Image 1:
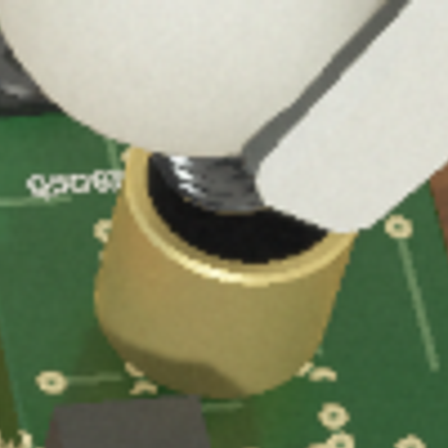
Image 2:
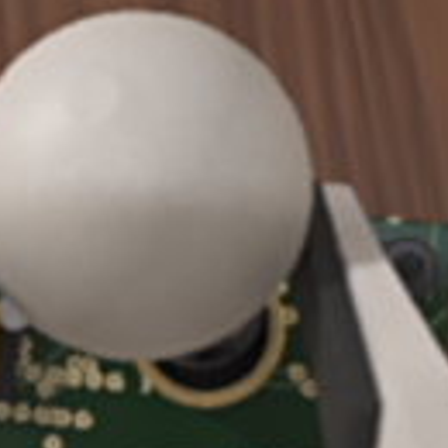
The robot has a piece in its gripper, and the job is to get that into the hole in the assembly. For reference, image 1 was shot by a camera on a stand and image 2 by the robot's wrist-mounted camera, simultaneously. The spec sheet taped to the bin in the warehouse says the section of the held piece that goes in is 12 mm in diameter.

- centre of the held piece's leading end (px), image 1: [242, 135]
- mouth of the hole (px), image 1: [245, 184]
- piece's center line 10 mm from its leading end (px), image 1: [230, 64]
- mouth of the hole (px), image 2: [205, 327]
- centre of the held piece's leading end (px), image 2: [204, 312]
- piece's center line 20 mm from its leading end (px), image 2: [159, 227]
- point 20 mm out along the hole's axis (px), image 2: [195, 316]
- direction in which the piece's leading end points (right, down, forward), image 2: [0.23, 0.41, 0.88]
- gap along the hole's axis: 5 mm
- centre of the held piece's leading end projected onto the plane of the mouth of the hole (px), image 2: [206, 315]
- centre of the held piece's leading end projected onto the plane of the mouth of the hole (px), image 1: [227, 186]

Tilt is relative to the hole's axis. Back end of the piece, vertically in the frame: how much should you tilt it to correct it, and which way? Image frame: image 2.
17.6°, down

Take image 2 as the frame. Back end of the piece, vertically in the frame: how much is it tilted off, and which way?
17.6°, up

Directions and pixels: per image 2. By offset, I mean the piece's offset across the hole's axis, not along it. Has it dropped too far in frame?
No

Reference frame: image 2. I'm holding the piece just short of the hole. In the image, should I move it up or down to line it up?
down

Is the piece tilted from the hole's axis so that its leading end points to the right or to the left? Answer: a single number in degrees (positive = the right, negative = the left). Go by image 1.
11.1
